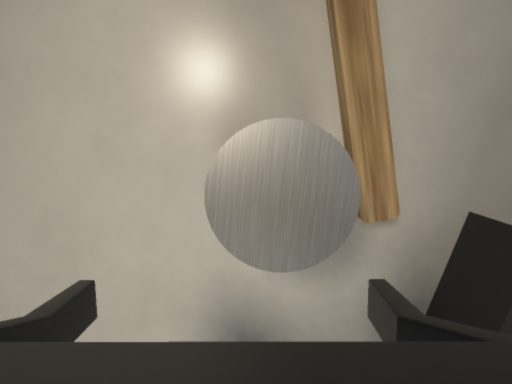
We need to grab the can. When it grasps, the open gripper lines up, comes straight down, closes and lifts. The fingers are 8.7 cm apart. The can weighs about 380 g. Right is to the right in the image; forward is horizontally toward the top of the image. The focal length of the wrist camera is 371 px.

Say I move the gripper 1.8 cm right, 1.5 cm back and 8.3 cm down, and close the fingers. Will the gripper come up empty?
Yes
